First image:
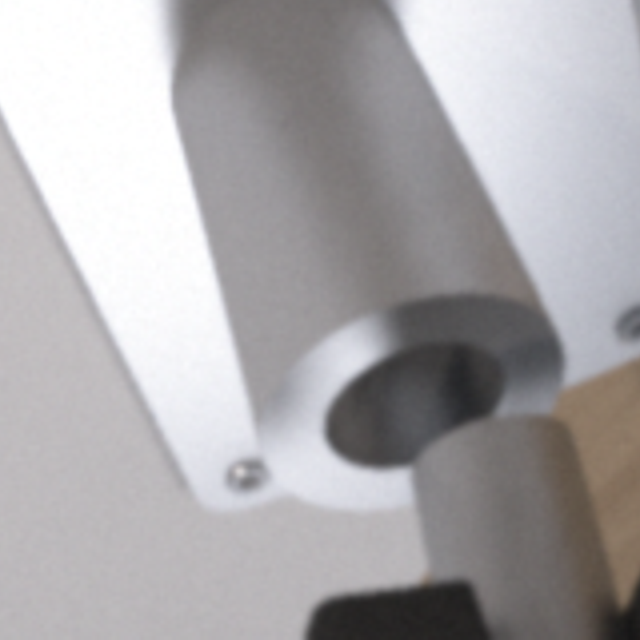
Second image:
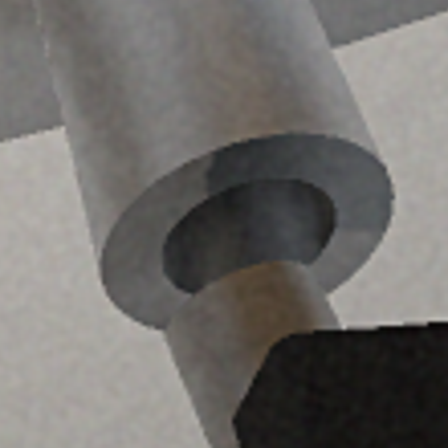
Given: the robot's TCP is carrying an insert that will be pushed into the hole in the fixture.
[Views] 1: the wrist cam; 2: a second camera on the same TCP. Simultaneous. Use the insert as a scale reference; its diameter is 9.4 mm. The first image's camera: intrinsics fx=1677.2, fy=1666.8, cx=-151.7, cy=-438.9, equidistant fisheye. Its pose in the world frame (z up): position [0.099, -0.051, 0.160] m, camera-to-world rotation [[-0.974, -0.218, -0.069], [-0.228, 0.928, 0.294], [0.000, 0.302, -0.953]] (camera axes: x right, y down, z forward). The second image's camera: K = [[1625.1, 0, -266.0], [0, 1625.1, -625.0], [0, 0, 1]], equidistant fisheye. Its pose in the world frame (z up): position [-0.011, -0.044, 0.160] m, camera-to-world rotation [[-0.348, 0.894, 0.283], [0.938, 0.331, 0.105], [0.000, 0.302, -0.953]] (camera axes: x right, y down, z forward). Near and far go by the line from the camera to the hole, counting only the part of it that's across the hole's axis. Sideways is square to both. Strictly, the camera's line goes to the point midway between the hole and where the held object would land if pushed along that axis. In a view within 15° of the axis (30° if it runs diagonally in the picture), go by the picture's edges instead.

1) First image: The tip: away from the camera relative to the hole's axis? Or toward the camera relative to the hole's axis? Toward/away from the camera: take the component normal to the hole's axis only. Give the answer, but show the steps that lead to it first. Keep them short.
The first image: tip at (492, 460), hole at (415, 408)
The second image: tip at (241, 311), hole at (249, 240)
Let g be the gap along the axis, d the offset away from the first image's camera, and s the offset to the right in the first image
s ≈ 3.0 mm
In the first image it looks 4.5 mm out along the axis: 0.77 g + 0.64 d - 0.01 s = 4.5
In the second image it looks -1.7 mm across the axis (right is positive): 1.0 d + 0.07 s = -1.7
Solving: g = 7.5 mm, d = -1.9 mm
So: Toward
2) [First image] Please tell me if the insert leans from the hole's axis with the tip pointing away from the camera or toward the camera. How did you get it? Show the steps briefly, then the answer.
If it were straight, the insert would be seen about 53° from end-on
It's seen about 60° from end-on
Its back end leans 60 - 53 = 7° away from the camera, so its tip points toward the camera
So: Toward
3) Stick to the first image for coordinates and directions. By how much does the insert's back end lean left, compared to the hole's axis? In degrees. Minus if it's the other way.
6
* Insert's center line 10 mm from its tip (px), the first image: (528, 611)
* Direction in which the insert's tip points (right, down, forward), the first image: [0.05, -0.44, 0.90]
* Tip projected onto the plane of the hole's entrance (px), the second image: (213, 221)
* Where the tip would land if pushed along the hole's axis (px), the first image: (455, 369)
